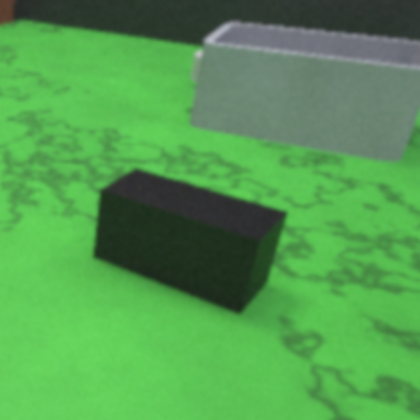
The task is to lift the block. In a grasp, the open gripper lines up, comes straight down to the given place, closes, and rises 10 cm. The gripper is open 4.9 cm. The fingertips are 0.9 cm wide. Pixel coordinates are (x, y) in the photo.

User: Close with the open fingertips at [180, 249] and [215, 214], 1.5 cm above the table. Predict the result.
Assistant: A finger hits the block on the way in.
